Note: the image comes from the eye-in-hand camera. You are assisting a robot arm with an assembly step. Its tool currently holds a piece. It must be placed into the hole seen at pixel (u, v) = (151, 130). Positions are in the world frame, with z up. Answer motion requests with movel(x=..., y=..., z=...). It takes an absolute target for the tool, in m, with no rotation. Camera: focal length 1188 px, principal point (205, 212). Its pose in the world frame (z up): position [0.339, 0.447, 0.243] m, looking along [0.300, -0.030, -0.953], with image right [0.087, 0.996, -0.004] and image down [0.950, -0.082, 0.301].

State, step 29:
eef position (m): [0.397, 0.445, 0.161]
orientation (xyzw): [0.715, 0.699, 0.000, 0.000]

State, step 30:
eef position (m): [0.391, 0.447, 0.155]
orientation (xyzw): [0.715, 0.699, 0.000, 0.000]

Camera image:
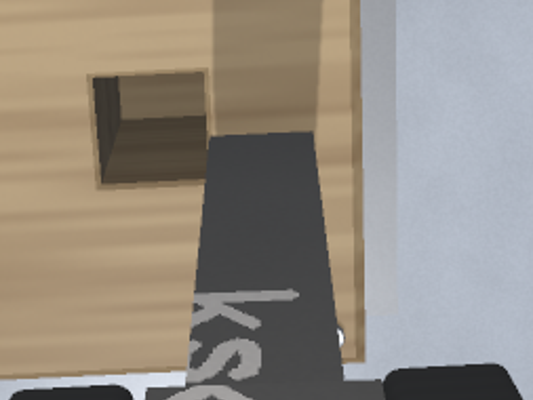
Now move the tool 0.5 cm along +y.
movel(x=0.391, y=0.452, z=0.155)
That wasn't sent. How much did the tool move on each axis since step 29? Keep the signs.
[-0.006, 0.002, -0.006]
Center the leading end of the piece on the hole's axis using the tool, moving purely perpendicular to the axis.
movel(x=0.385, y=0.432, z=0.155)
